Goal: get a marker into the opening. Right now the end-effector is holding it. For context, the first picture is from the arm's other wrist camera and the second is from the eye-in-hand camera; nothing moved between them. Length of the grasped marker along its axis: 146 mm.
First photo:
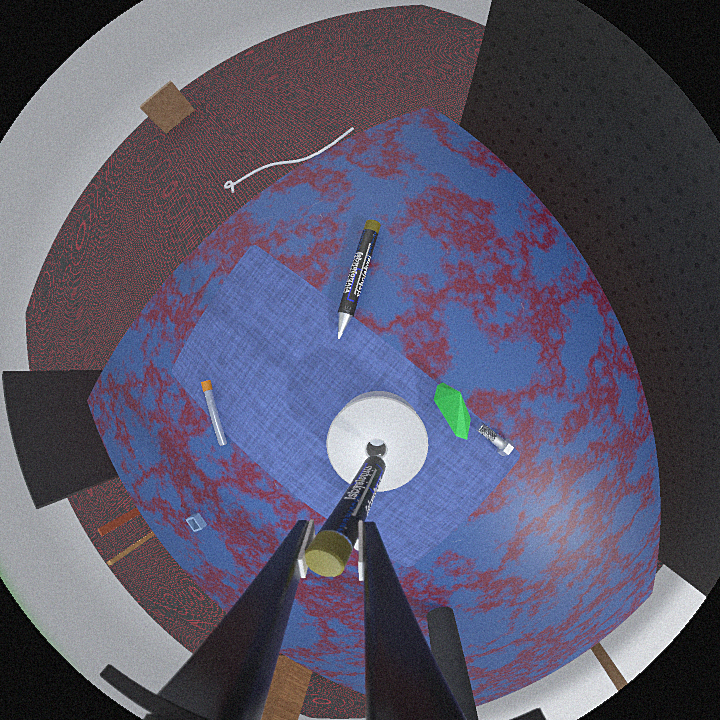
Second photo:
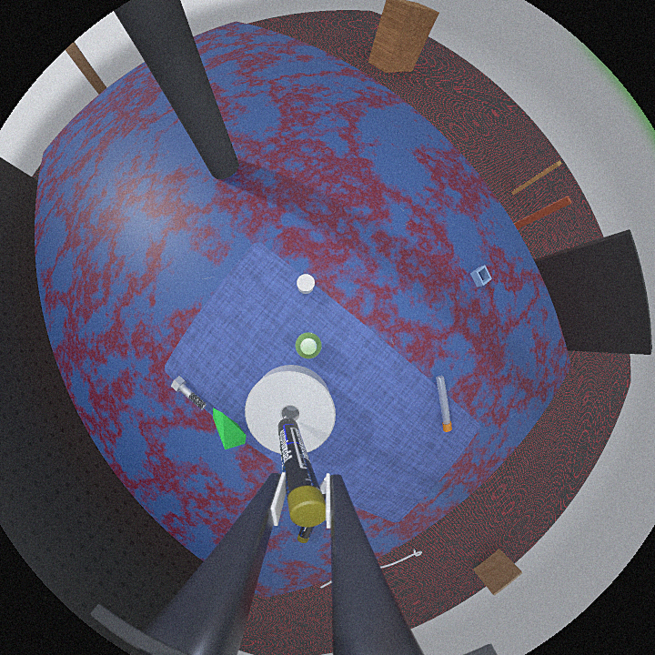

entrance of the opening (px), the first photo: (376, 449)
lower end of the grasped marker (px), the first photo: (380, 454)
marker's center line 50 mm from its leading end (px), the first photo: (369, 477)
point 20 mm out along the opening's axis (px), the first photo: (375, 456)
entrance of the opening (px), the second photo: (290, 414)
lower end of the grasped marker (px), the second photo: (285, 417)
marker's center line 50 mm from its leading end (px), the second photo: (290, 437)
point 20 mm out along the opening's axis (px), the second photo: (289, 421)
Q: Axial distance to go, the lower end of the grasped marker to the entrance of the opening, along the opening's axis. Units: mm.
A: Can't tell exactly at this size: roughly 0 to 21 mm. A closer look would settle it.
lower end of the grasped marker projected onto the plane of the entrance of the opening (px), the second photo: (286, 413)
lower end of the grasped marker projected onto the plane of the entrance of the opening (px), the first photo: (380, 450)
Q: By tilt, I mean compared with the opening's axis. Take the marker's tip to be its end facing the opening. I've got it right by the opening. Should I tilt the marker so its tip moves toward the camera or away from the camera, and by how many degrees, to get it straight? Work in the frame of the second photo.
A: Tip toward the camera, 2.3°
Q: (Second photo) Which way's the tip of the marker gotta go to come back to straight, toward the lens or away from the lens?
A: Toward
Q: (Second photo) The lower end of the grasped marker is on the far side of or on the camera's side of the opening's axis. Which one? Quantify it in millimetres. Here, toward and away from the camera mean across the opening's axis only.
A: camera's side, 0.3 mm
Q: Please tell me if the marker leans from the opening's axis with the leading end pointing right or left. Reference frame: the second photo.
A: left
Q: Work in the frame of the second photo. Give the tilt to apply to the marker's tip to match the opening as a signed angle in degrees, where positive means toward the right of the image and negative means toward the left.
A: +8.3°
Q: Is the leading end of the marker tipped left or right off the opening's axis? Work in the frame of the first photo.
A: right
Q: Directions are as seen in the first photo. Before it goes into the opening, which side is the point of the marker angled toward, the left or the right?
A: It's angled toward the right.
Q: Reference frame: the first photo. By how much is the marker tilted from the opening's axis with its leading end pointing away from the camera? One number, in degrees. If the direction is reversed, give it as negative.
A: -0.7
